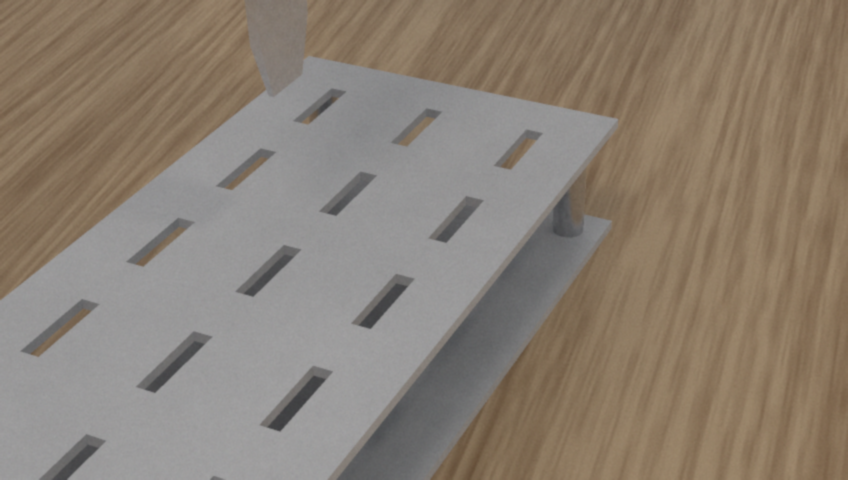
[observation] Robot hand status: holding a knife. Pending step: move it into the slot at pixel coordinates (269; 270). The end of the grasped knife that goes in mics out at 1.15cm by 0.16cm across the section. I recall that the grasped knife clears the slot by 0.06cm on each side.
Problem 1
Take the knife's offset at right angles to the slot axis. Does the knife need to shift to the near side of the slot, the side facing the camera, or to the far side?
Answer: near

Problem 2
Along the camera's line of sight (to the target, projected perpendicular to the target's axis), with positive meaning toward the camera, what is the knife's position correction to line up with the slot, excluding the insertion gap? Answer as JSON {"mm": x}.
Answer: {"mm": 9.0}

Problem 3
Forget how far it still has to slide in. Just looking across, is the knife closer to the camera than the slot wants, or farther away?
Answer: farther away

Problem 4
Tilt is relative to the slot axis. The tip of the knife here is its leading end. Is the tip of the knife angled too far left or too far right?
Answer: Too far right

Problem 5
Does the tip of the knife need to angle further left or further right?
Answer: Further left

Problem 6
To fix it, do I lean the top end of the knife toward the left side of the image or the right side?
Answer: Right side

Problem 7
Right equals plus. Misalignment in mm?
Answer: 3.8 mm
